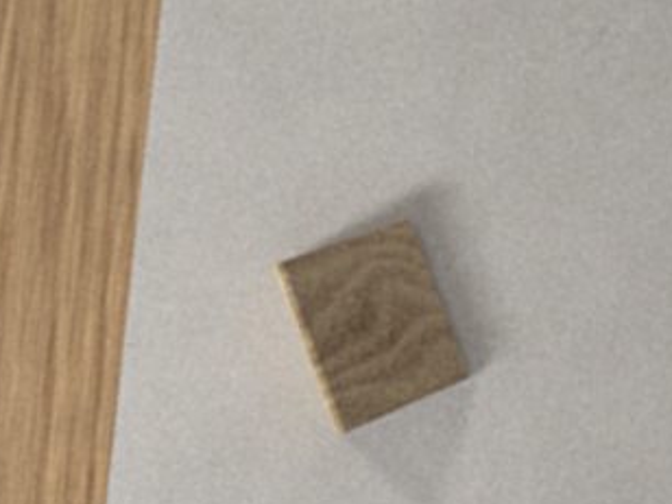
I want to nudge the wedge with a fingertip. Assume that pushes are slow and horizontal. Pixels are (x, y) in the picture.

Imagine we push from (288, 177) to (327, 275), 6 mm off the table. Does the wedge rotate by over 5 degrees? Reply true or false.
false
